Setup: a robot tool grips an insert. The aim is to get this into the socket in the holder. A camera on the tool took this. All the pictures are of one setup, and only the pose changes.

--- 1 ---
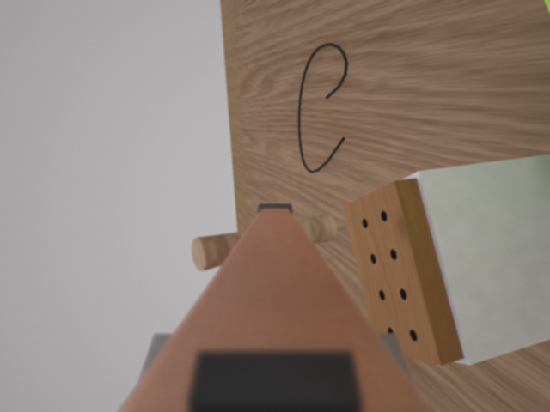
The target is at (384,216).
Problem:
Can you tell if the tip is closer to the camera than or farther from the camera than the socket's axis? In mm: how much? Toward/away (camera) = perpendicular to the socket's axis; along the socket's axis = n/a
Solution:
Closer, 4 mm

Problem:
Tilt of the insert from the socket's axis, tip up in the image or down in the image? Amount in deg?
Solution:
Up, 2 deg

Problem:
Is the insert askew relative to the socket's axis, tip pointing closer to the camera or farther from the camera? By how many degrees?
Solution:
Farther, 15 deg

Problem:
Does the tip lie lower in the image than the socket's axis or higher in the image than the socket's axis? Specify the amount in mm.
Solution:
0 mm
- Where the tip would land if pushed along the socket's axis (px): (390,216)
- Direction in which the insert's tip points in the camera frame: [0.82, -0.13, 0.55]

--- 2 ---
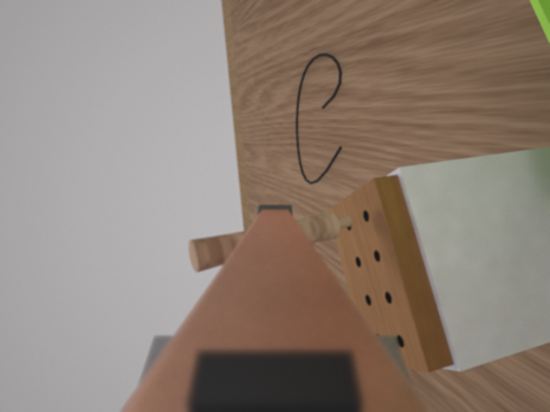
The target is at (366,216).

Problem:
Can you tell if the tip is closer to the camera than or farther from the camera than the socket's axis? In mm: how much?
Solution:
Closer, 4 mm

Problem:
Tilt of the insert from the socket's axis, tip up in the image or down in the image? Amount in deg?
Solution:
Up, 2 deg

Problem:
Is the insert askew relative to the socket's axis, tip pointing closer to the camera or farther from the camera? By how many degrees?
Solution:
Farther, 8 deg

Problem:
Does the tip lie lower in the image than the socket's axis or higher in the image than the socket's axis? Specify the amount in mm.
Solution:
Lower, 1 mm
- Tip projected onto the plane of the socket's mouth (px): (372,217)
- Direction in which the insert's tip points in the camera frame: [0.89, -0.17, 0.43]

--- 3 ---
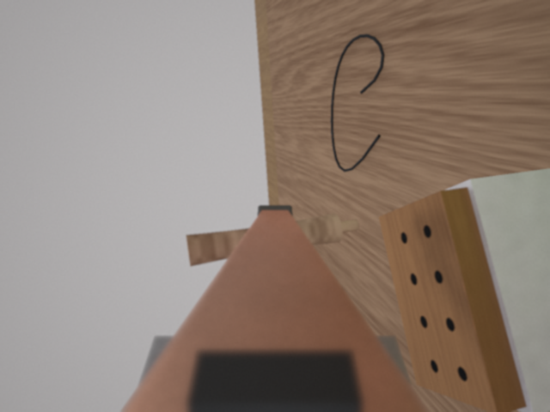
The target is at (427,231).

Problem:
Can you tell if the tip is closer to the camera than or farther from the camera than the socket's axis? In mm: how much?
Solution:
Farther, 8 mm

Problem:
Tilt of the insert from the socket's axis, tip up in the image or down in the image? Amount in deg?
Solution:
0 deg

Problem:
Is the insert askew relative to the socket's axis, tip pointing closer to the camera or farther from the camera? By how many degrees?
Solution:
0 deg

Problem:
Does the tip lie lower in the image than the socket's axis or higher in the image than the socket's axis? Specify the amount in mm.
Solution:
Higher, 6 mm
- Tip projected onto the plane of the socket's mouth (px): (410,216)
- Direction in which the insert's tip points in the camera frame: [0.96, -0.13, 0.24]

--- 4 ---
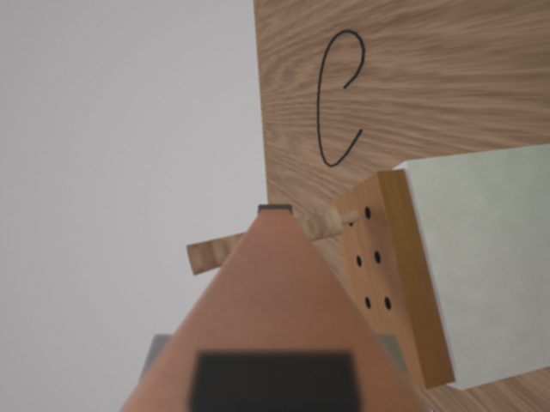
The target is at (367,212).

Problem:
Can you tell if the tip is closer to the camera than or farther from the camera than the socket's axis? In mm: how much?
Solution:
0 mm

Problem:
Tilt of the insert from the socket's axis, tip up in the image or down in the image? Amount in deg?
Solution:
Up, 7 deg

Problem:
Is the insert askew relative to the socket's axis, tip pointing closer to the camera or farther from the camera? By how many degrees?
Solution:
Closer, 4 deg

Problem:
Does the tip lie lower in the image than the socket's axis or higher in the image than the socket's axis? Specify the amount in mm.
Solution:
0 mm
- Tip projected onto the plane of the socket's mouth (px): (367,213)
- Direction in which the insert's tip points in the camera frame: [0.95, -0.25, 0.16]

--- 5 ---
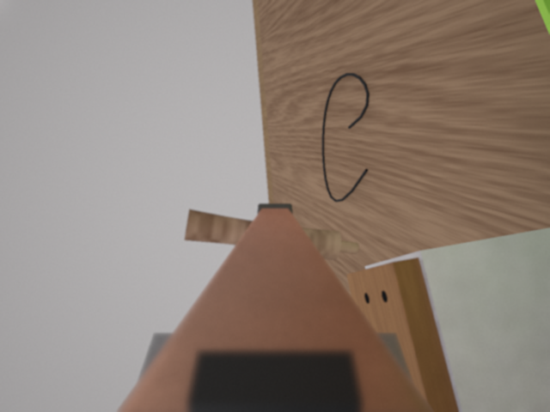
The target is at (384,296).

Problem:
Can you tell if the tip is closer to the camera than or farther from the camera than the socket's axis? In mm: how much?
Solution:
Closer, 10 mm

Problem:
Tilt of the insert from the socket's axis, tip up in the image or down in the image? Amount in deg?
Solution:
Down, 16 deg

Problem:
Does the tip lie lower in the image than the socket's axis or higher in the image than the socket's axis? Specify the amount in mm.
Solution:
Higher, 17 mm
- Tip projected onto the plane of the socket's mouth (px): (385,243)
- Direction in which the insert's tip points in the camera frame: [0.97, 0.15, 0.19]

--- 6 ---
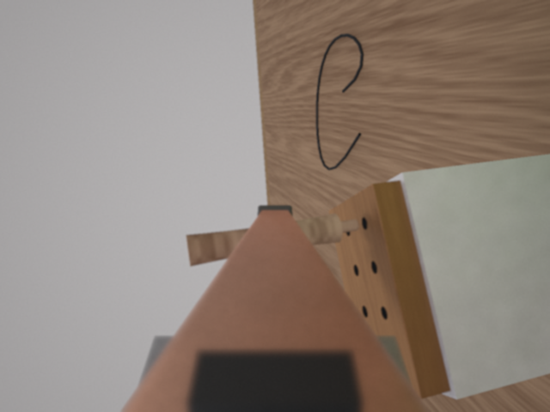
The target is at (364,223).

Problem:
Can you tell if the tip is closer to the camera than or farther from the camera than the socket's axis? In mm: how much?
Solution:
0 mm

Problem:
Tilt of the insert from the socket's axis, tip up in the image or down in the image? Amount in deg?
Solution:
0 deg

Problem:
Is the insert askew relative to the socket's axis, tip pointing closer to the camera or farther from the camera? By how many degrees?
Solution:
0 deg

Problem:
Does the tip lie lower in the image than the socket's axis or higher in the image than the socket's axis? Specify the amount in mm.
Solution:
0 mm
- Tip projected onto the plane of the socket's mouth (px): (364,223)
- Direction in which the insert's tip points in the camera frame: [0.96, -0.13, 0.24]
